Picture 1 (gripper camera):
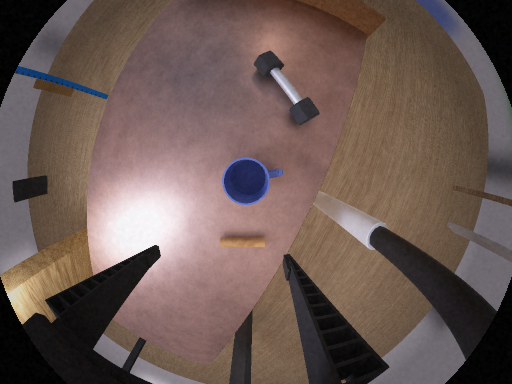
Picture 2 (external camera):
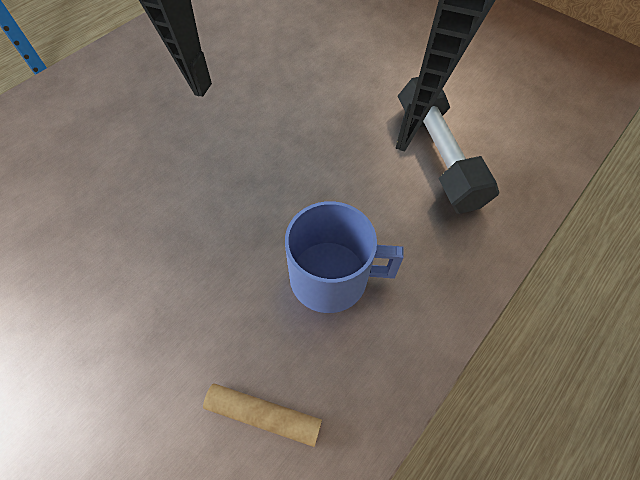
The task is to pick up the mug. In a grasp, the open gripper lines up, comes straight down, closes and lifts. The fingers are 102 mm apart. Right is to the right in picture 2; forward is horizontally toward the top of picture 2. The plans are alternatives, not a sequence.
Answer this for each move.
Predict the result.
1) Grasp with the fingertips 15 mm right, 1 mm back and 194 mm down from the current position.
It slips out as the fingers close.
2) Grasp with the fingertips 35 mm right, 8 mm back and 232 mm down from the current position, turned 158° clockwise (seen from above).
It slips out as the fingers close.
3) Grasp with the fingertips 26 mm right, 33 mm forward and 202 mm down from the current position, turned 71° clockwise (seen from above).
It's held firmly, and lifts cleanly.
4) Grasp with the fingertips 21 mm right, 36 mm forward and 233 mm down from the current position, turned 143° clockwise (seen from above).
It's held firmly, and lifts cleanly.
